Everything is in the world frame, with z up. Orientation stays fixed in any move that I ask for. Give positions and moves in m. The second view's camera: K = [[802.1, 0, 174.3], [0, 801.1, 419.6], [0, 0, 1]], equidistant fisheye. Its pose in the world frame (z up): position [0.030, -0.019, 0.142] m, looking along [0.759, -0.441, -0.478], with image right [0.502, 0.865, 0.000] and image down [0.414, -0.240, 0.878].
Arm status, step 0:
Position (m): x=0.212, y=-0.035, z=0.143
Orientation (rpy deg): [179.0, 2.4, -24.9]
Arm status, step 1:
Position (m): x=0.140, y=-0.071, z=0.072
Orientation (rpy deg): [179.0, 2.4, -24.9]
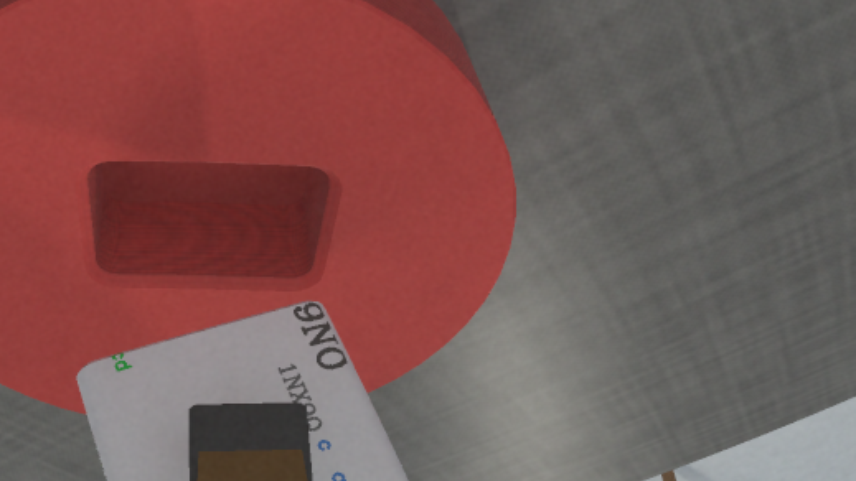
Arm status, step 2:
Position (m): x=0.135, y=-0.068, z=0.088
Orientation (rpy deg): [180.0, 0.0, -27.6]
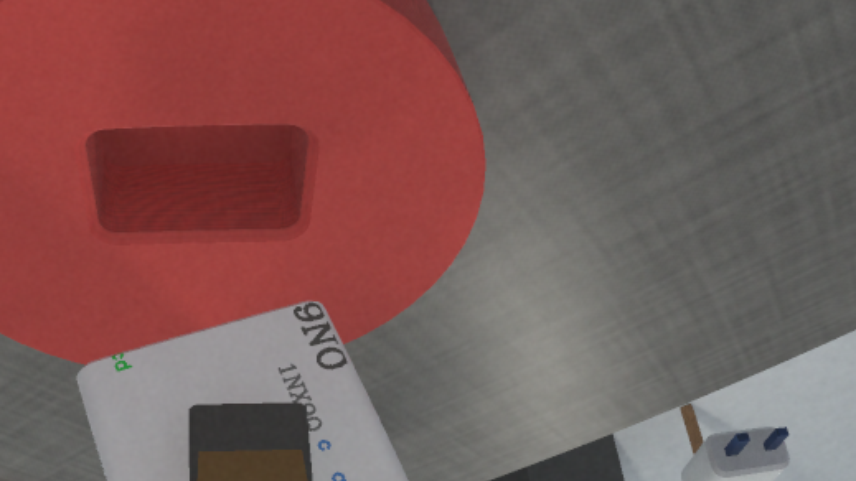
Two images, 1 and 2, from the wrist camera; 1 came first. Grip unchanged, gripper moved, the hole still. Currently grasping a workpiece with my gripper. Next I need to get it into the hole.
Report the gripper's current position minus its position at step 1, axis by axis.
x=-0.005, y=0.003, z=0.016
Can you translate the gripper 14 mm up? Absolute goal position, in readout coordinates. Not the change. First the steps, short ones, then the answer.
Now at x=0.135, y=-0.068, z=0.088
Move by x=0.000, y=0.000, z=0.014
x: 0.135 + 0.000 = 0.135
y: -0.068 + 0.000 = -0.068
z: 0.088 + 0.014 = 0.102
Answer: x=0.135, y=-0.068, z=0.102
